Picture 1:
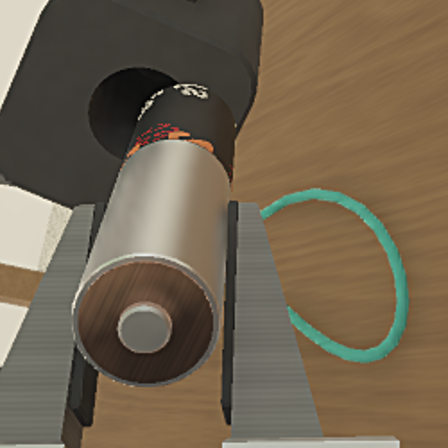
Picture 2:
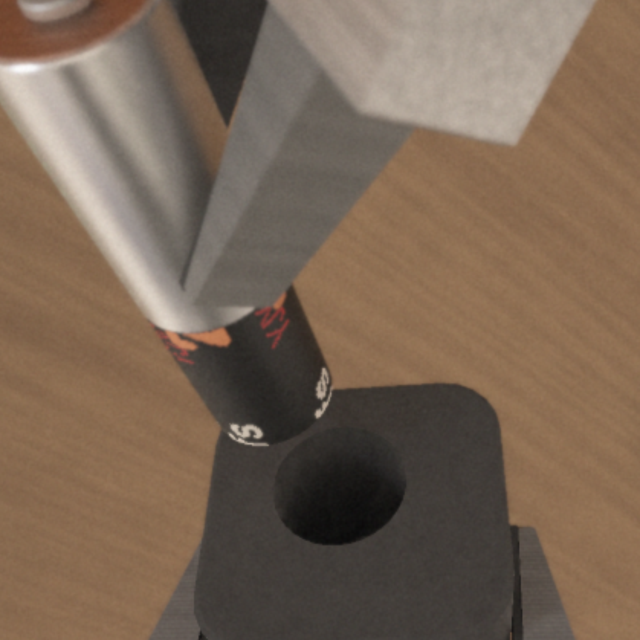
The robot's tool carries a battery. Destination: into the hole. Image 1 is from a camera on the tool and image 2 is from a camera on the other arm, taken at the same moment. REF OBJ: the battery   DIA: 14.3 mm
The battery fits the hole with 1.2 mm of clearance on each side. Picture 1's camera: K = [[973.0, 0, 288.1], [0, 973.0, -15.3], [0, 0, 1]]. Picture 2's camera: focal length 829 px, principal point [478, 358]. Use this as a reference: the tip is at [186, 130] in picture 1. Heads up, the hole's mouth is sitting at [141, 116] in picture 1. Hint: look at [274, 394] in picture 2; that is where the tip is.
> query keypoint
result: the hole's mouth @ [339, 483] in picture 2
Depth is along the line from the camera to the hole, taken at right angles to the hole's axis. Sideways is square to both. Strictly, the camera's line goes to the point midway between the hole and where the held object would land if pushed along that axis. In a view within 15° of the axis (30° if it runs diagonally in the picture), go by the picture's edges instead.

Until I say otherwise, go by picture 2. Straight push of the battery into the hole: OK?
Not yet. Tilt the battery's rear end 5° right, pivoting on its tip. Move the battery 4.0 mm right and 8.0 mm towards the camera. Then slide it straight in.
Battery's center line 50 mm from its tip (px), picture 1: [145, 323]
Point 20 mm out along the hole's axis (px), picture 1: [119, 179]
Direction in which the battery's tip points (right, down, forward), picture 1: [-0.02, -0.22, 0.97]
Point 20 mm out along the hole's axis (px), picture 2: [312, 392]
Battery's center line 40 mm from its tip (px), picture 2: [124, 120]
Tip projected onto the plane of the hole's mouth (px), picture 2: [292, 443]
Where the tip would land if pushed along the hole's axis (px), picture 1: [194, 98]
